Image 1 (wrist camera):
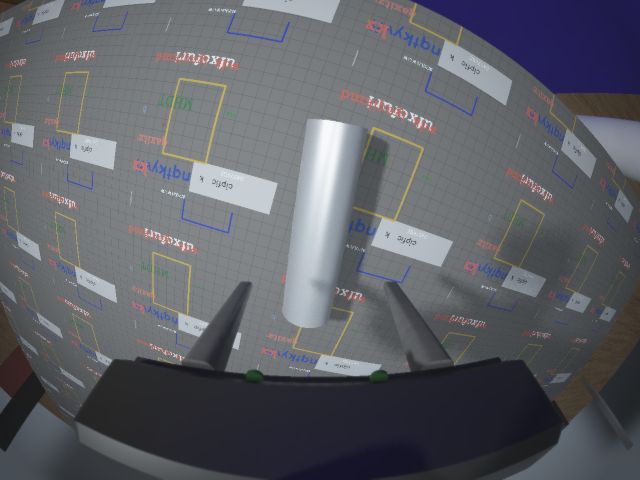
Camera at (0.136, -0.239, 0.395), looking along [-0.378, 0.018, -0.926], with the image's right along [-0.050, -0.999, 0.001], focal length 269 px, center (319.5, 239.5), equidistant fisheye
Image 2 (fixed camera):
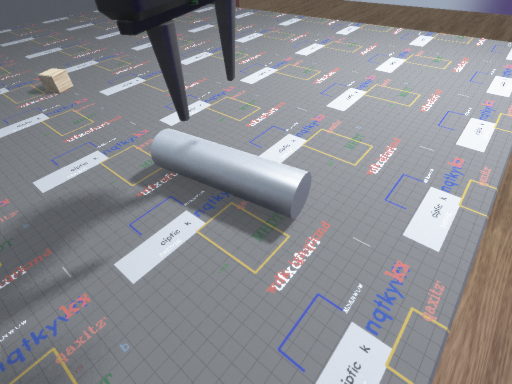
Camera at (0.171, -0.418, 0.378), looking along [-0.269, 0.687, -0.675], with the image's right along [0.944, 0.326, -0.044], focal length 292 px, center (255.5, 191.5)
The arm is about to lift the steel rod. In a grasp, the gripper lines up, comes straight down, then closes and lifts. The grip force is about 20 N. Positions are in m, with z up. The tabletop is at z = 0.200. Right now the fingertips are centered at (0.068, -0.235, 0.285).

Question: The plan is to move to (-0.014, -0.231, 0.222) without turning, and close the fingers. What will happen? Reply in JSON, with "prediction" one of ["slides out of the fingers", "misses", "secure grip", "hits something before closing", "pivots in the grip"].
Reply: {"prediction": "misses"}

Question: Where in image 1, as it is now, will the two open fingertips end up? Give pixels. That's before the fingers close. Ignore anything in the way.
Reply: (281, 328) and (357, 328)

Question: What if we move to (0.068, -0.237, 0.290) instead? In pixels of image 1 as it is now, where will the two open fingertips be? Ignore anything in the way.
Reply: (254, 291) and (390, 291)

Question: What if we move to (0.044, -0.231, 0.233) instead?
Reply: (268, 275) and (360, 275)
